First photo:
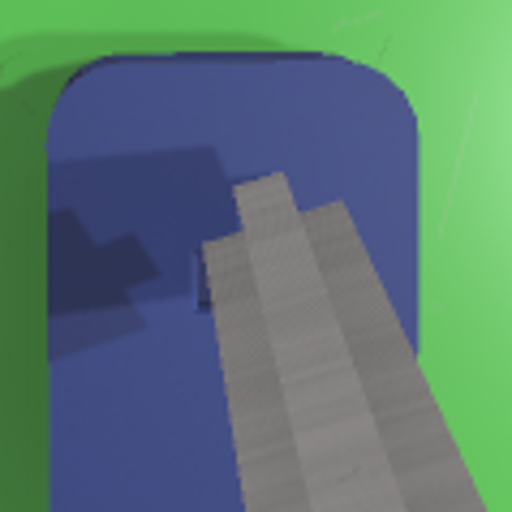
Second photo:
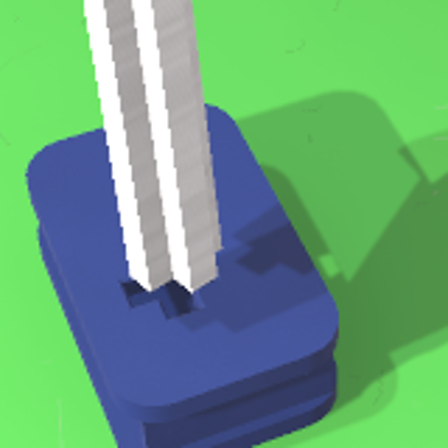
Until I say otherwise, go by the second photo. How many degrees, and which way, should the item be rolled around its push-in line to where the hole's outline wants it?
18° clockwise.

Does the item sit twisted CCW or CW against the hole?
It sits twisted 18° CCW.

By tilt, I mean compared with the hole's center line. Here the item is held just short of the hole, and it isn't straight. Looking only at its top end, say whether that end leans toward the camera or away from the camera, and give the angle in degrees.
Away from the camera, 9°

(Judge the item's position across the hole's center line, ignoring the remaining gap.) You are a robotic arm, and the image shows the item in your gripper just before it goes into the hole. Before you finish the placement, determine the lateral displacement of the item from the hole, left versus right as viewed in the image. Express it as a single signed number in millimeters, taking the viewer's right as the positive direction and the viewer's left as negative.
+1 mm

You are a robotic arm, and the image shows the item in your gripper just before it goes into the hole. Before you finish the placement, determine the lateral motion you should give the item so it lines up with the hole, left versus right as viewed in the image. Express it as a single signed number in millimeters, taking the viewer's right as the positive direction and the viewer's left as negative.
-1 mm

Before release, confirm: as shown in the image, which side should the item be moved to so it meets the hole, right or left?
Left

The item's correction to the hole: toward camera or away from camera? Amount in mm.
Away from camera, 6 mm.

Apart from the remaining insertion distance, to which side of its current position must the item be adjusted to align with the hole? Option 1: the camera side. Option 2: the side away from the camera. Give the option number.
2

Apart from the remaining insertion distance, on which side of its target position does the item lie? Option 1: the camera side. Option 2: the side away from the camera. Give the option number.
1

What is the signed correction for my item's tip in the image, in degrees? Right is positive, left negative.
-2°
